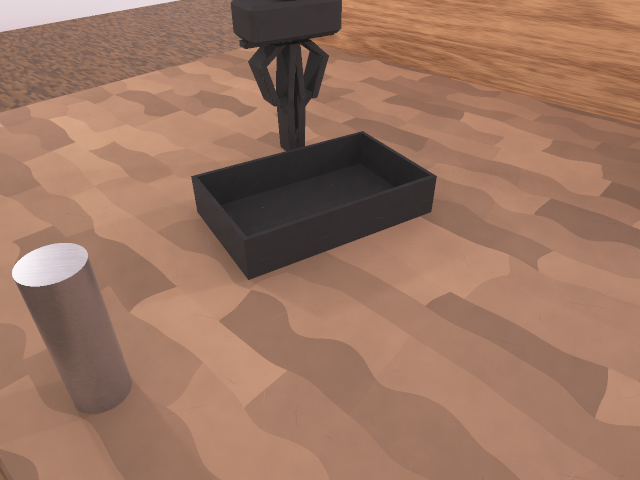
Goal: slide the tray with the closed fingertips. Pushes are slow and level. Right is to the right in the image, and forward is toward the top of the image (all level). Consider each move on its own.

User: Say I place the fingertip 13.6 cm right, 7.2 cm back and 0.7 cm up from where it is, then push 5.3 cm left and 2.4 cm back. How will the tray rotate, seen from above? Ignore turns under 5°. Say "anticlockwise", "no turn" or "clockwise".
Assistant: no turn

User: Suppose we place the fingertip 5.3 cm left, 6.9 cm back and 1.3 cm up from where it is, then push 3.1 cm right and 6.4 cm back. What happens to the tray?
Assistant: It slides, and turns counterclockwise by about 25° (seen from above).

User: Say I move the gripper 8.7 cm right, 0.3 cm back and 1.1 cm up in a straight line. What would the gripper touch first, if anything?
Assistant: The tray

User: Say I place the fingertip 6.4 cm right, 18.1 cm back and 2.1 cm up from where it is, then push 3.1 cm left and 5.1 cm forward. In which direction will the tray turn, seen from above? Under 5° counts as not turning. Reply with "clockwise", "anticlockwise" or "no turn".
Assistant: no turn

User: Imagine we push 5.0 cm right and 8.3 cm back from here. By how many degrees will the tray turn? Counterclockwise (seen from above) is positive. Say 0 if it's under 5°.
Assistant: -19

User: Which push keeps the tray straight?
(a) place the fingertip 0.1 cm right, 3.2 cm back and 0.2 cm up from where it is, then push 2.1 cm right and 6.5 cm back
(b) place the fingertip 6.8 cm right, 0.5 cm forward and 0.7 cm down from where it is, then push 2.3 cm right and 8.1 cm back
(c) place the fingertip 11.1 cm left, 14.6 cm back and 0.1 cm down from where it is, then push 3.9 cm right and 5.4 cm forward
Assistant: (a)

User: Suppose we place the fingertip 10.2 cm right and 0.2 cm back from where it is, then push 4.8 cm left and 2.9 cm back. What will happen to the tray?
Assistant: It slides, and turns counterclockwise by about 10° (seen from above).

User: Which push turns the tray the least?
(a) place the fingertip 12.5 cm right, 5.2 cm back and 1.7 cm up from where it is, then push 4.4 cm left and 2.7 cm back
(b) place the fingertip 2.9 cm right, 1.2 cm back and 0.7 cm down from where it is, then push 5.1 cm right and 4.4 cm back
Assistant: (a)

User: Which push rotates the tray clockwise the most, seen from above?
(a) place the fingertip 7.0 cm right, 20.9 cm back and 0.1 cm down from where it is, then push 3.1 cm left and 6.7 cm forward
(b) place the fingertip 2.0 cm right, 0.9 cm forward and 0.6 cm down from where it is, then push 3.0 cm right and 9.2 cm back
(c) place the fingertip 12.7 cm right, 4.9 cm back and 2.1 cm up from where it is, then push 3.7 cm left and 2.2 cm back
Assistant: (b)

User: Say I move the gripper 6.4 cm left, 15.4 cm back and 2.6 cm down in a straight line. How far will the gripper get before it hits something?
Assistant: About 6.4 cm
